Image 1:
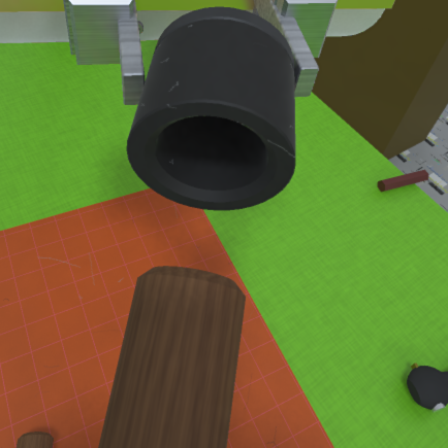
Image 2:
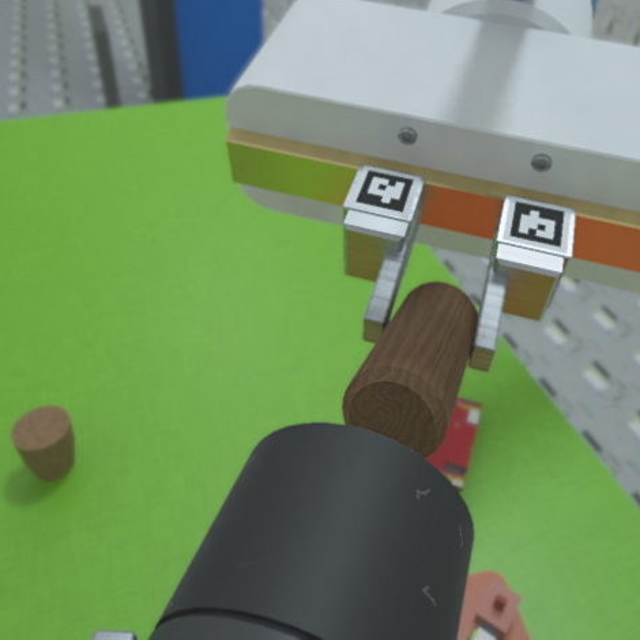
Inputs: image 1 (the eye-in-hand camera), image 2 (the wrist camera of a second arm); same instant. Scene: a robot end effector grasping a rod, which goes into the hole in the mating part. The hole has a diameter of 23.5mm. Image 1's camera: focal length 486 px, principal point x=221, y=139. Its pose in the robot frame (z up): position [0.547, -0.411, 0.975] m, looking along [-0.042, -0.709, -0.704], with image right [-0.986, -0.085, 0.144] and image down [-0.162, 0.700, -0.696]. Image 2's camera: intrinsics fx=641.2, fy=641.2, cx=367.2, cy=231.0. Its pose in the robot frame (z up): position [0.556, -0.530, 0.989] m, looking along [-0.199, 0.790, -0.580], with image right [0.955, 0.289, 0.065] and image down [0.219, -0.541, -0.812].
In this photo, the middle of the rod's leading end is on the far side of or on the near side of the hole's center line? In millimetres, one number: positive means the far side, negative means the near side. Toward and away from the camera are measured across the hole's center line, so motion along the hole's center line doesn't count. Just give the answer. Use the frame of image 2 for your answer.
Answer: 6

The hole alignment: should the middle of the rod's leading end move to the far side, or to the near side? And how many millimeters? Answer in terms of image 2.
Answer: 6 mm to the near side

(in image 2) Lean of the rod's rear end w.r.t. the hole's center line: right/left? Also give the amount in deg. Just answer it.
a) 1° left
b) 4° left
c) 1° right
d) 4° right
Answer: d

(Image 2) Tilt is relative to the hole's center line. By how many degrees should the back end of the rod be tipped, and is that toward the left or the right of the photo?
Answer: 4°, toward the left.

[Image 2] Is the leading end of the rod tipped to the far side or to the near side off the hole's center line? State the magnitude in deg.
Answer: 15° to the near side

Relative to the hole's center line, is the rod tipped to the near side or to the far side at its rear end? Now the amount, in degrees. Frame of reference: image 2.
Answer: 15° to the far side
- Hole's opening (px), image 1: x=210, y=163
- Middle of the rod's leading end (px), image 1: x=193, y=277
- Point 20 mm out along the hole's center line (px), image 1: x=198, y=249
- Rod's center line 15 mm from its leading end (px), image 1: x=177, y=367
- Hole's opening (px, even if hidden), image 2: x=356, y=506
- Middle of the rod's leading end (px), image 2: x=390, y=421
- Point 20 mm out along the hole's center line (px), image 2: x=391, y=407
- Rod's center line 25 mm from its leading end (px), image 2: x=419, y=360
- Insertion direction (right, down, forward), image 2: [-0.29, 0.50, -0.82]
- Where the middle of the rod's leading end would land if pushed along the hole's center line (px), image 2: x=353, y=531
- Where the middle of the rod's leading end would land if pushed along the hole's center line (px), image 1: x=207, y=181

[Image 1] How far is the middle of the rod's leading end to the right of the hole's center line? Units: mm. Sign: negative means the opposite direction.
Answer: 0
